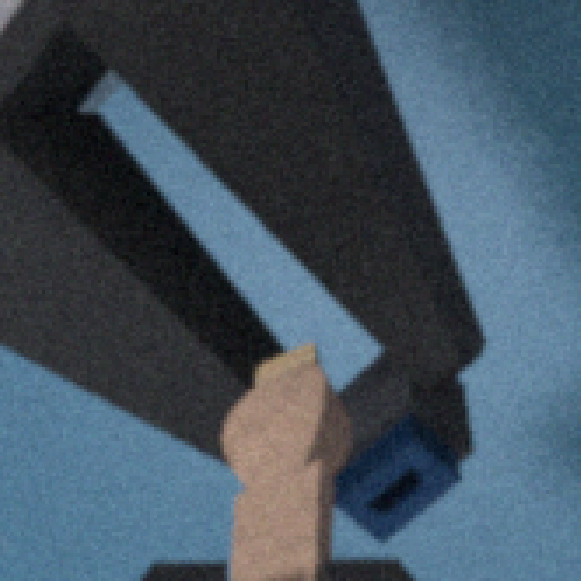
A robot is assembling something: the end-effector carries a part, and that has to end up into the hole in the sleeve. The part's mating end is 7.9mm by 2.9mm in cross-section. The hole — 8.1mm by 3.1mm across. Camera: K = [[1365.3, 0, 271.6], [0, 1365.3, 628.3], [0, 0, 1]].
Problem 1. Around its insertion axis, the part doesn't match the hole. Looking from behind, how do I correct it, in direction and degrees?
Counter-clockwise by 19.6°
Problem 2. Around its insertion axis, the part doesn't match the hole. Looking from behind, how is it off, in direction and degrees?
Clockwise by 19.6°
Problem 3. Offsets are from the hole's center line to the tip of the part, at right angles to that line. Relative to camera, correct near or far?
Far
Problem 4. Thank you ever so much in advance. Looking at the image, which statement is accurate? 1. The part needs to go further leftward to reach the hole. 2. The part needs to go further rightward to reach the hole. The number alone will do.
2
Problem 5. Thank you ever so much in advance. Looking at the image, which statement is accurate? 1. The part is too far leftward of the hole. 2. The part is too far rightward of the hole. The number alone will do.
1
